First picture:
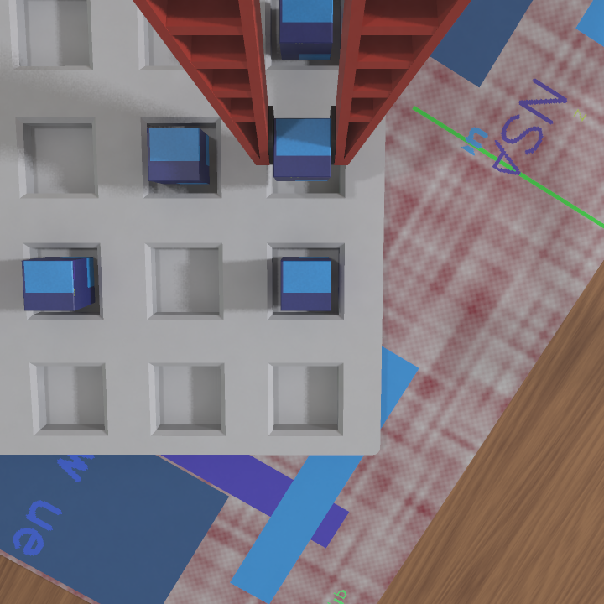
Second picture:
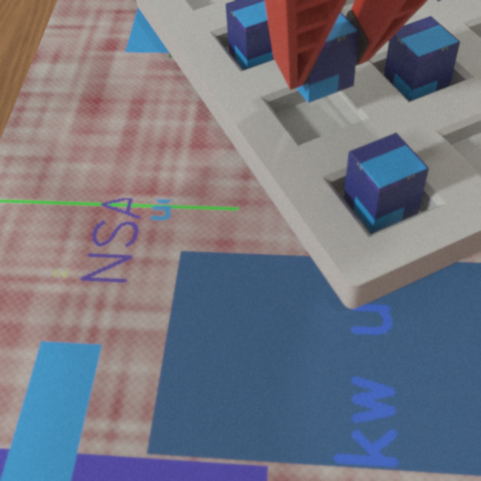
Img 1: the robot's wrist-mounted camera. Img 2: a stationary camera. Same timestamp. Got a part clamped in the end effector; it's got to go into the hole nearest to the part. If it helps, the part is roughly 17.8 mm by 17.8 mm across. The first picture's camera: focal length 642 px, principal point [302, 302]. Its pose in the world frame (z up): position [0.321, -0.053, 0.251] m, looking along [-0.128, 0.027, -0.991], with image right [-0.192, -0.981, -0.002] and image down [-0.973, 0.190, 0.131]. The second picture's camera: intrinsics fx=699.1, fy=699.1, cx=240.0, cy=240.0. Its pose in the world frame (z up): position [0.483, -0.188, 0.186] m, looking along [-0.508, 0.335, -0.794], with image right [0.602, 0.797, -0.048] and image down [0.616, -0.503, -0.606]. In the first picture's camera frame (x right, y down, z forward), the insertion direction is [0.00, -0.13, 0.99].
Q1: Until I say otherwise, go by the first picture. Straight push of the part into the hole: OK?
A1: Yes. It's lined up and straight, so push it straight in.
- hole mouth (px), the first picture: [305, 158]
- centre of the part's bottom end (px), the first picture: [301, 155]
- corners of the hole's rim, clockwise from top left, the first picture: [270, 122], [340, 122], [340, 193], [271, 193]
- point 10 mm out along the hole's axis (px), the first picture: [305, 155]
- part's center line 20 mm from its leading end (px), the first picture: [301, 148]
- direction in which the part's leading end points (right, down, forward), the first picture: [0.00, -0.13, 0.99]
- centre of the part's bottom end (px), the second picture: [318, 80]
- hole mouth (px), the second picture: [313, 107]
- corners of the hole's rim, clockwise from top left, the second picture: [266, 98], [326, 76], [362, 116], [300, 141]
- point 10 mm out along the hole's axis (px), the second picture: [314, 85]
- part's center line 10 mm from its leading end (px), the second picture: [319, 56]
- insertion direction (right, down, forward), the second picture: [0.05, 0.61, 0.79]
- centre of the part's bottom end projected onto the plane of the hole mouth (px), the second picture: [317, 106]
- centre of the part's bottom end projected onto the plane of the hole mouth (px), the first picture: [302, 158]
